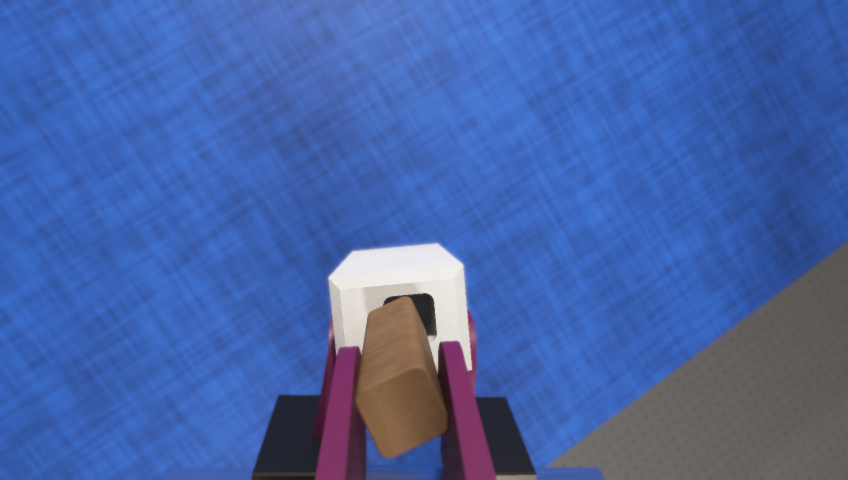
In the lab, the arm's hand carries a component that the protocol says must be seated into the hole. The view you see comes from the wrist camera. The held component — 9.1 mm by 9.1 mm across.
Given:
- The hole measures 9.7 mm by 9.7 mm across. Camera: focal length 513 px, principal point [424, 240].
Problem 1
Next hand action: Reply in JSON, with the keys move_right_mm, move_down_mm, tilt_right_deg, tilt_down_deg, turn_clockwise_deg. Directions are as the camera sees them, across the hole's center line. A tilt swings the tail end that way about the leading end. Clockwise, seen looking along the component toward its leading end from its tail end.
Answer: {"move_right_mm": 2.5, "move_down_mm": -0.8, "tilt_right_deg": -1, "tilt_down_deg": -2, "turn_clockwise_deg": 19}
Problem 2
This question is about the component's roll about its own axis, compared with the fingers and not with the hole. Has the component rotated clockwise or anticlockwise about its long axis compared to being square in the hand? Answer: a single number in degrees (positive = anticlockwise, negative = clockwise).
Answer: 22
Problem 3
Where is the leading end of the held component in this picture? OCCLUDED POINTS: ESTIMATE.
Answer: [396, 324]
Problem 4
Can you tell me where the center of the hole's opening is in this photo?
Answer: [410, 319]
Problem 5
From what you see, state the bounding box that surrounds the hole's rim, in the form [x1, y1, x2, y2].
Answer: [382, 292, 437, 347]
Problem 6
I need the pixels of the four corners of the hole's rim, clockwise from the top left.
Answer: [382, 297], [433, 292], [437, 342], [387, 347]
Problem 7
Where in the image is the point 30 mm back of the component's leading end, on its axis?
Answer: [401, 385]
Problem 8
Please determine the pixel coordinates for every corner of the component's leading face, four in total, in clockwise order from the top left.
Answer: [364, 313], [408, 293], [428, 336], [385, 356]
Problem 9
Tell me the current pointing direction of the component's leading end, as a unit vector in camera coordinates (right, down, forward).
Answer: [-0.07, -0.10, 0.99]
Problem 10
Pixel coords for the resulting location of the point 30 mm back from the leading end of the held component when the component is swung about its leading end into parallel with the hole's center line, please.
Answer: [398, 377]
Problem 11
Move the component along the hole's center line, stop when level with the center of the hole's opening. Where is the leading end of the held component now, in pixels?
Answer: [396, 324]
